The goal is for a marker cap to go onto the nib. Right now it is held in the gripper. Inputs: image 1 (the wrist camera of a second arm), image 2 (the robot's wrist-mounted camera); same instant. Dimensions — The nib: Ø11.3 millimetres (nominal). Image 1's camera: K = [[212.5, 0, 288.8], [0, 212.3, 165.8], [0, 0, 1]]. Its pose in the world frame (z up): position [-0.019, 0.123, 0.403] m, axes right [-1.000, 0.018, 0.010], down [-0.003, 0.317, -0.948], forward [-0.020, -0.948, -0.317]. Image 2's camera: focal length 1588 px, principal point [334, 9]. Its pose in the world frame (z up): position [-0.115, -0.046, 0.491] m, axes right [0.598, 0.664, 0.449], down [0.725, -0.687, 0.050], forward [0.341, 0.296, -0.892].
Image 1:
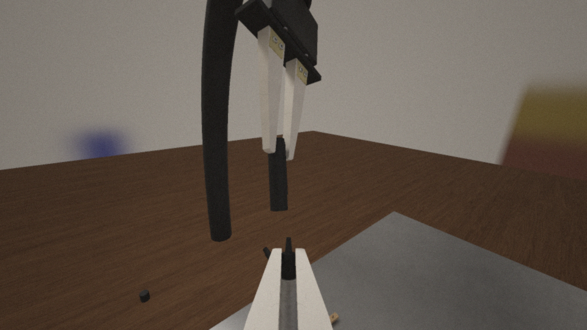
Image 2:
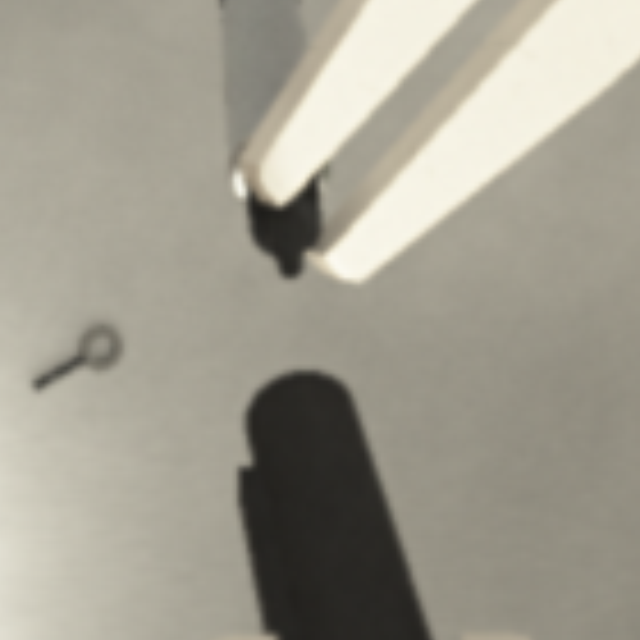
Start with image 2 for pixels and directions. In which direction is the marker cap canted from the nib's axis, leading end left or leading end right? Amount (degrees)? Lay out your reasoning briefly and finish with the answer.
Leading end at [299, 416]
30 mm back along its center line: [345, 584]
If it were straight, that would be at [318, 587]
The difference has a component of 27.0 px right
At about 9.45 px/mm, that's 27.0 / 9.45 = 2.9 mm
Its rear end leans asin(2.9 / 30) = 6° that way, so its leading end points left
=> left, 6°

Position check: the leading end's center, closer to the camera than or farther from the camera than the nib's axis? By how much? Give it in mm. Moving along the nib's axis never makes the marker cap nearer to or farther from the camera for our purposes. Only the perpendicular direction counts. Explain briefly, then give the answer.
Image 2: leading end at [299, 416], nib at [291, 268]
Image 1: leading end at [279, 210], nib at [288, 237]
Let g be the gap along the axis, d the offset away from image 2's camera, and s the offset to the right in image 2
s ≈ -1.0 mm
In image 2 it looks 18.1 mm out along the axis: 0.51 g + 0.86 d = 18.1
In image 1 it looks 20.4 mm out along the axis: 0.99 g + 0.08 d - 0.14 s = 20.4
Solving: g = 19.7 mm, d = 9.4 mm
=> farther, 9.4 mm
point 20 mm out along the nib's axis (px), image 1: [288, 210]
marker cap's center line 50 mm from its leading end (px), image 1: [276, 147]
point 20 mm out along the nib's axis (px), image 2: [301, 353]
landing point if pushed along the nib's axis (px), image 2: [290, 328]
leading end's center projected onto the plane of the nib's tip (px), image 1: [279, 236]
